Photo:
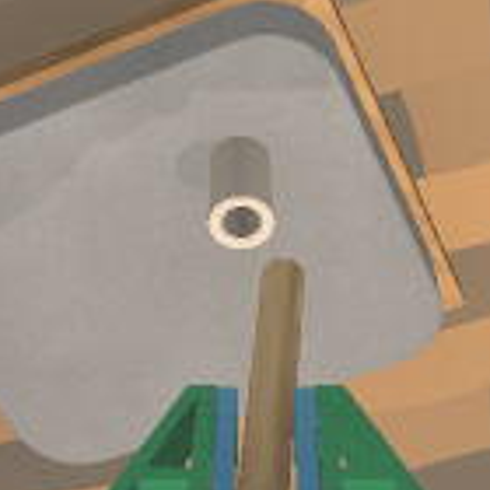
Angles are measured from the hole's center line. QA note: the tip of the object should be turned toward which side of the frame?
Left

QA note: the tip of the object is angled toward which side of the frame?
Right

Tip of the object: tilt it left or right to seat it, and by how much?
Left by 5.7°

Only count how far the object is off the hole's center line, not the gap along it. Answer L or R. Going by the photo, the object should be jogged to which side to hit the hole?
L

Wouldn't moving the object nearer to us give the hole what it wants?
No
